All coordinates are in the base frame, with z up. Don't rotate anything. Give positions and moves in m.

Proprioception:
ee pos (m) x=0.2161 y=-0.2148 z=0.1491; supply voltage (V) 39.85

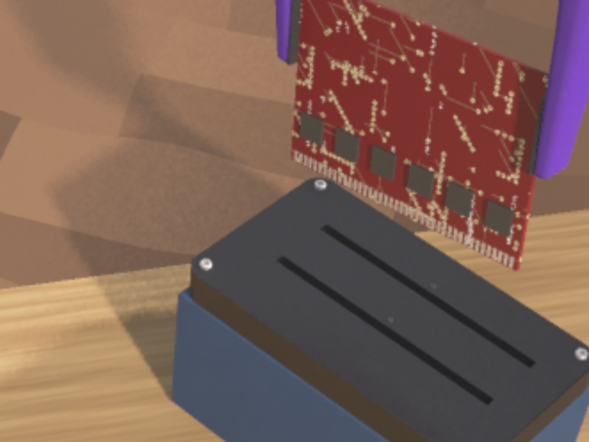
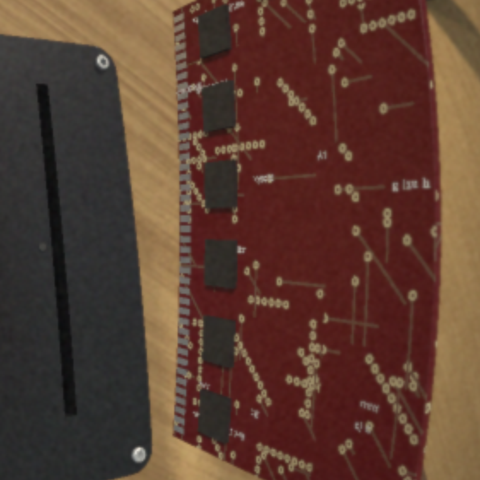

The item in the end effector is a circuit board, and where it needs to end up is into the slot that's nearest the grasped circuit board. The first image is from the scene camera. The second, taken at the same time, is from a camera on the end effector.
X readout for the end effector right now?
0.2161 m
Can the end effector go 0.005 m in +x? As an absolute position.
x=0.2211 y=-0.2148 z=0.1491
